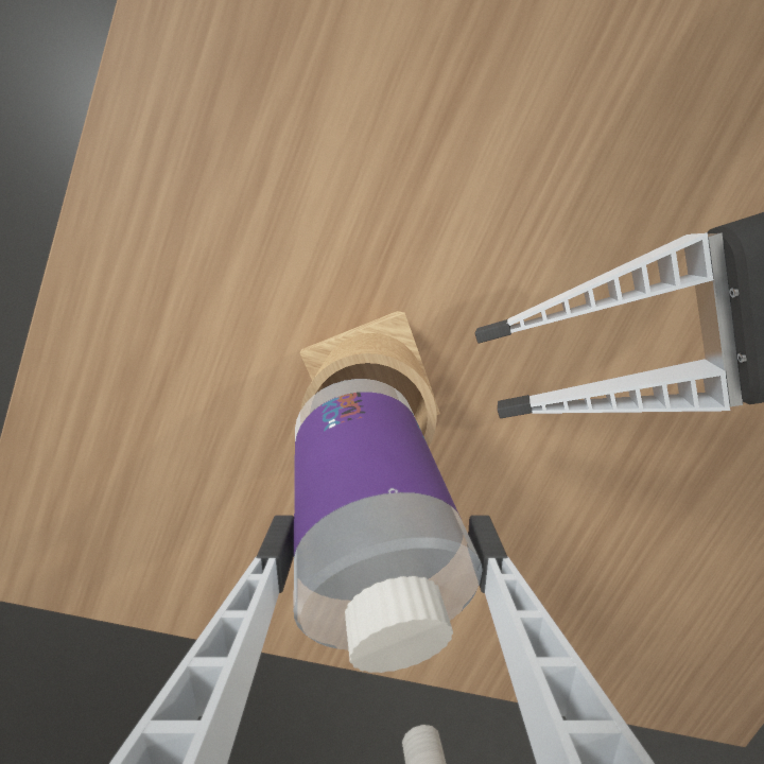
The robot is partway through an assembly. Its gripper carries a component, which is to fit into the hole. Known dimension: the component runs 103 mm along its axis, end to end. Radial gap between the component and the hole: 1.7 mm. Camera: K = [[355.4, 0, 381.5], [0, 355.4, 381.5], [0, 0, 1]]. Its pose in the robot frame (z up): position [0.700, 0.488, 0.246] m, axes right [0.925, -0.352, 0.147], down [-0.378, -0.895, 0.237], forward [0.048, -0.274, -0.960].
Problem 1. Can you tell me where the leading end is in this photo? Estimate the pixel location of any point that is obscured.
(355, 426)
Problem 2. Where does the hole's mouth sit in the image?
(368, 420)
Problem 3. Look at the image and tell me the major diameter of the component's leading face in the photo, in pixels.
110 px
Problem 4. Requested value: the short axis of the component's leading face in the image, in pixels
85 px
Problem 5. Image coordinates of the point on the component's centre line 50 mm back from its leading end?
(371, 502)
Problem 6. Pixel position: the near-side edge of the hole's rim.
(376, 363)
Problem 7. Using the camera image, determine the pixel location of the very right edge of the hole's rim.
(426, 427)
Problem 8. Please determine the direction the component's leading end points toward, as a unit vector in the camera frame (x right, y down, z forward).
[-0.20, -0.52, 0.83]
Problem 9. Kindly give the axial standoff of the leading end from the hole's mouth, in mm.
10 mm
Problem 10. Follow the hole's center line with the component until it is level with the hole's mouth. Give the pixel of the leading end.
(356, 419)
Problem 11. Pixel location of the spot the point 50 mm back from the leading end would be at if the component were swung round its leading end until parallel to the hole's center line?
(346, 478)
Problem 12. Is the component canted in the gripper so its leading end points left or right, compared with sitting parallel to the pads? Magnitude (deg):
left, 11.4 degrees
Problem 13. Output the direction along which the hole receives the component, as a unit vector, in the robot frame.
[0.16, 0.00, -0.99]
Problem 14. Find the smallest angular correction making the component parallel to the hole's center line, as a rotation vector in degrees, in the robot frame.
[-18, -6, -3]
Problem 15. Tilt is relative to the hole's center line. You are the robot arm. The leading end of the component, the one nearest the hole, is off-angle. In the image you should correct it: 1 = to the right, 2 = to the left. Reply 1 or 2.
1
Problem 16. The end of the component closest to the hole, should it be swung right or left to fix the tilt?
It should be swung right.
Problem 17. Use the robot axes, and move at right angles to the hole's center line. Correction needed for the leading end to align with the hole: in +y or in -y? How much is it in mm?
-y, 3 mm
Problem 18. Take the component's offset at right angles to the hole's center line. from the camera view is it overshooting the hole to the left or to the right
to the left
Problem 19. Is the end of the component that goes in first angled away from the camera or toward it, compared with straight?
toward
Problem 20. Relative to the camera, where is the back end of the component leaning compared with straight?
Away from the camera
